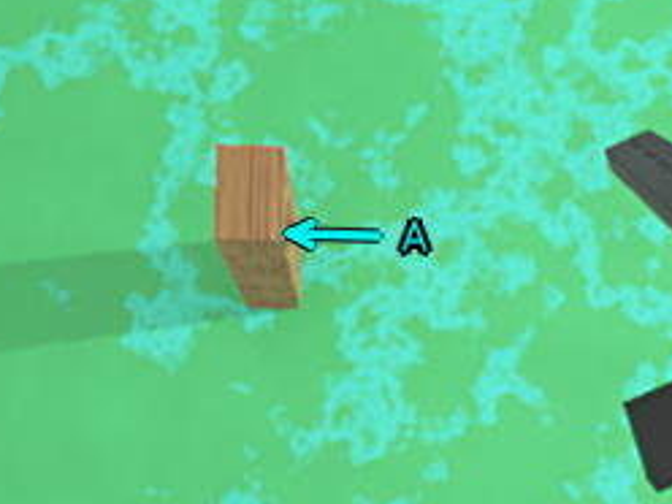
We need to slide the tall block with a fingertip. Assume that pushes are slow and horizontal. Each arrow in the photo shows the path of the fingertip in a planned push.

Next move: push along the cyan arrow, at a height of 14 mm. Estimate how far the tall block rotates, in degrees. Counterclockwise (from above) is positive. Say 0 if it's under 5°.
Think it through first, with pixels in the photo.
The push goes from [377, 235] to [289, 233].
In the photo, it goes mostly left.
The center of mass is at [263, 238]. Projected to the push's height, it's at [272, 266].
The push's line passes above the center of mass.
Pushing left, above the center of mass, turns it counterclockwise.
Answer: 21
